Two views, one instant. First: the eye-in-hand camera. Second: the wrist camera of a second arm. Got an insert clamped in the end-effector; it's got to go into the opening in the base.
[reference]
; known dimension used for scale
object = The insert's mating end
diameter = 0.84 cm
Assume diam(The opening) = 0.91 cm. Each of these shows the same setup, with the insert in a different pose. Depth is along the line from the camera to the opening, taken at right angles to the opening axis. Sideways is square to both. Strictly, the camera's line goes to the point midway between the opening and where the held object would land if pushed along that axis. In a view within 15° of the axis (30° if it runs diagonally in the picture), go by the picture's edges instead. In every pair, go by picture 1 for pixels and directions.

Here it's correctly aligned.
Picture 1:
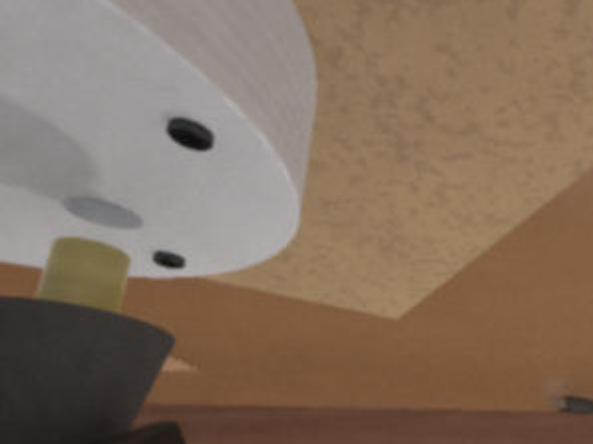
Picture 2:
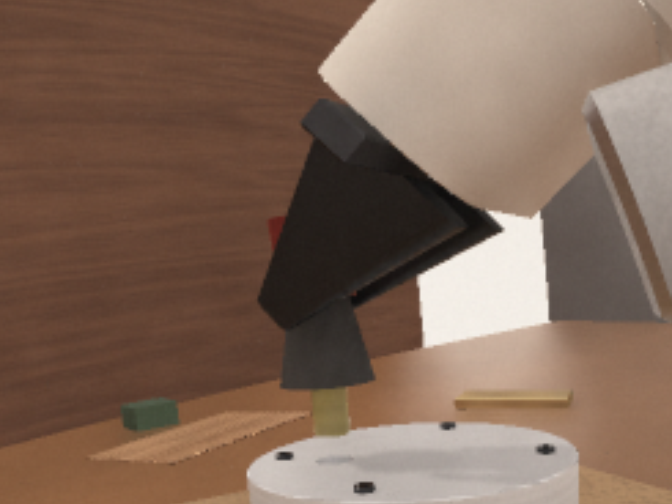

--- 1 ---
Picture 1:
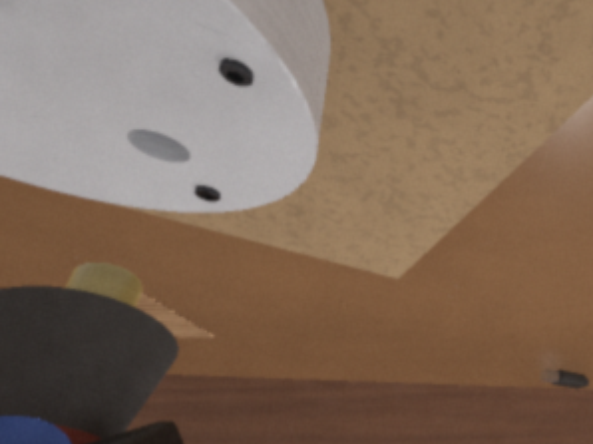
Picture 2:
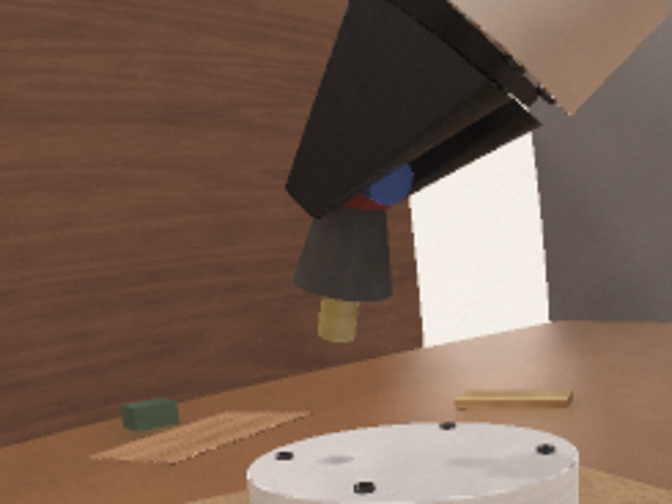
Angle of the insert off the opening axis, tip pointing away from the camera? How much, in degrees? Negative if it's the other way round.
+20
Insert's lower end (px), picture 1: (109, 280)
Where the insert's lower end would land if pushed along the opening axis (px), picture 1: (146, 133)

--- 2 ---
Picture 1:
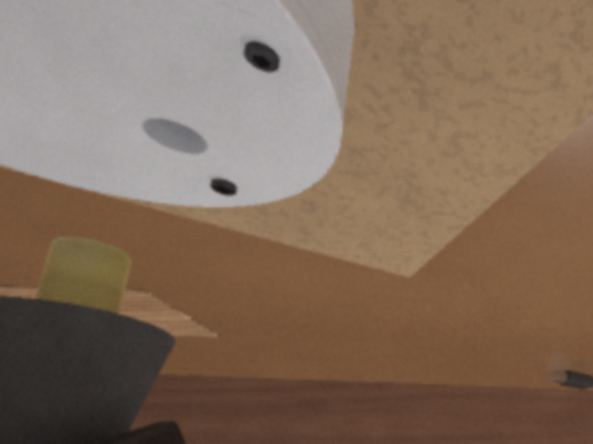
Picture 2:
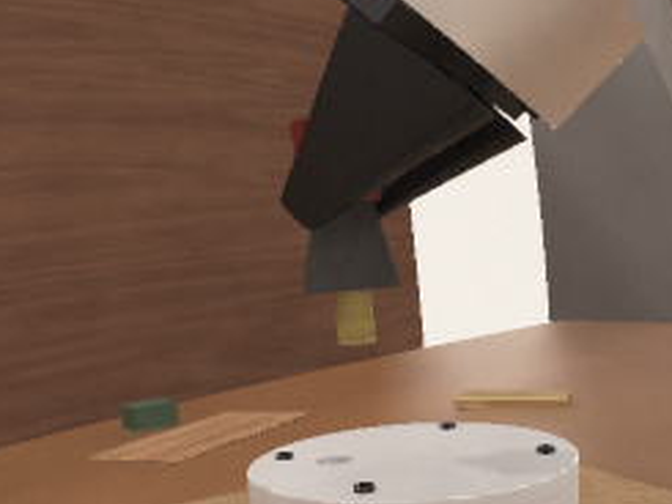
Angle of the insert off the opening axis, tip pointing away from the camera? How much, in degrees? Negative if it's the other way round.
0
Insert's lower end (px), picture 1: (93, 250)
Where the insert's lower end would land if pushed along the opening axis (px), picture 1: (133, 102)

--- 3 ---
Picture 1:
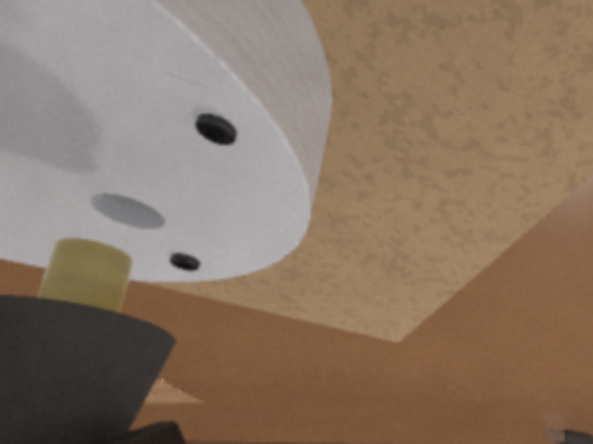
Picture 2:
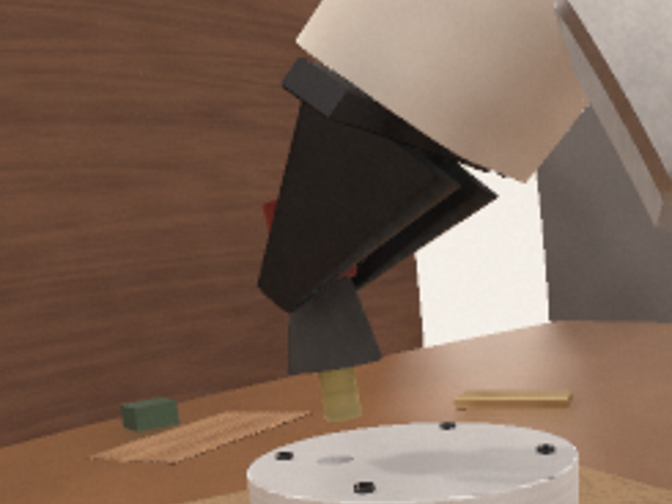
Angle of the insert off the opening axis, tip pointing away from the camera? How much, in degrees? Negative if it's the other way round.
-3
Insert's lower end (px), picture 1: (95, 252)
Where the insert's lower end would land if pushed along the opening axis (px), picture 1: (117, 196)

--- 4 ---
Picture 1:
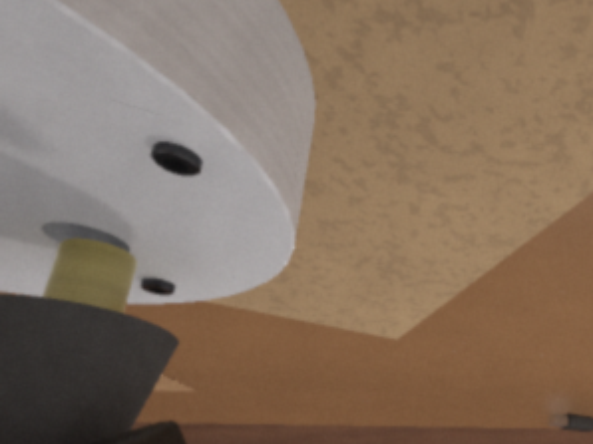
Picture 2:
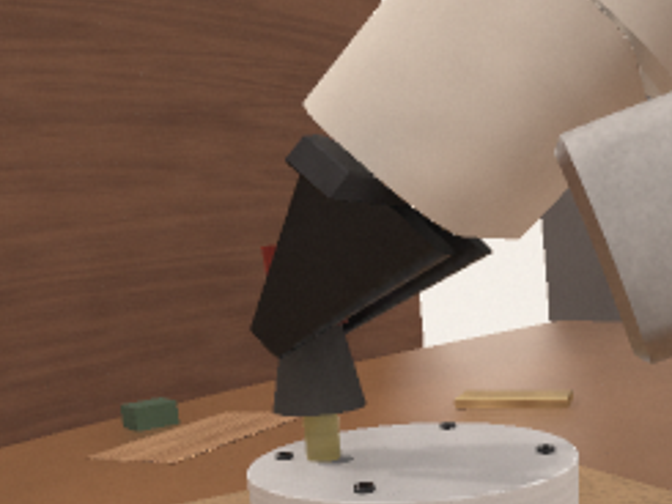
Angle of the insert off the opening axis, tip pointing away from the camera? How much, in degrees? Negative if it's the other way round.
0
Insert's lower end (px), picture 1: (100, 252)
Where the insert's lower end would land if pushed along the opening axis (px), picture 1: (100, 251)
